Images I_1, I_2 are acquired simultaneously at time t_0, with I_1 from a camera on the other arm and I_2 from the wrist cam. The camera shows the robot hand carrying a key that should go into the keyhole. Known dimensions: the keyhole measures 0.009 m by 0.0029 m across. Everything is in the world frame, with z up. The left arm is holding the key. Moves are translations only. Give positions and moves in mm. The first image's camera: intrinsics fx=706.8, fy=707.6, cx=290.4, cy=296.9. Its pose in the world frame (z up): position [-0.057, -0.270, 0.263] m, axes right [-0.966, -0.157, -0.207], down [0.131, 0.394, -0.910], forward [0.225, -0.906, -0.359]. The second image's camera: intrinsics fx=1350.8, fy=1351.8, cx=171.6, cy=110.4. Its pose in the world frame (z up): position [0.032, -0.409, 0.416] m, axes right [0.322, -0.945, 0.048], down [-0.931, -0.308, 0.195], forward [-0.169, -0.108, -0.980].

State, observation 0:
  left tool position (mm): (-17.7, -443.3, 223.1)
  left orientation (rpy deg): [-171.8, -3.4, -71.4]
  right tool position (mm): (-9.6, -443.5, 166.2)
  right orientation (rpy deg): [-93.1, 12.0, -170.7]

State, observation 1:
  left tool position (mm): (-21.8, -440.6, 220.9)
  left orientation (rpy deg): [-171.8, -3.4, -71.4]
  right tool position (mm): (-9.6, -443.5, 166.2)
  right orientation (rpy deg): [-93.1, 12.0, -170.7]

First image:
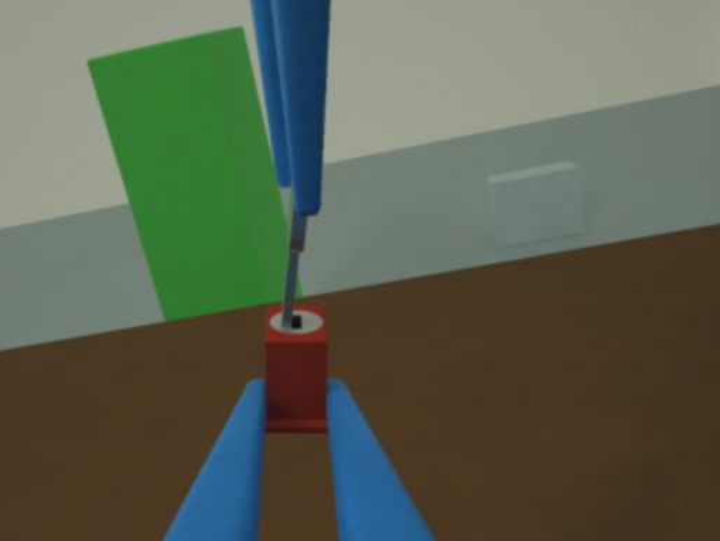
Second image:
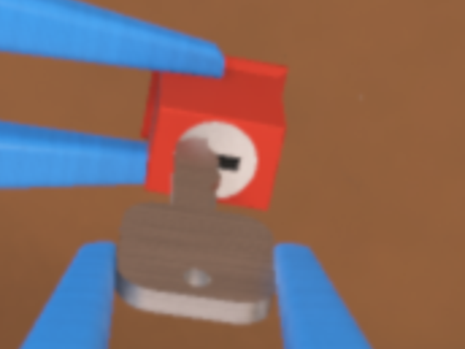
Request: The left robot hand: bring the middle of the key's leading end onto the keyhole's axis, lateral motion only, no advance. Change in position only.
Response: (-2.3, -3.6, -0.5)

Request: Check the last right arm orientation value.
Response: [-93.1, 12.0, -170.7]
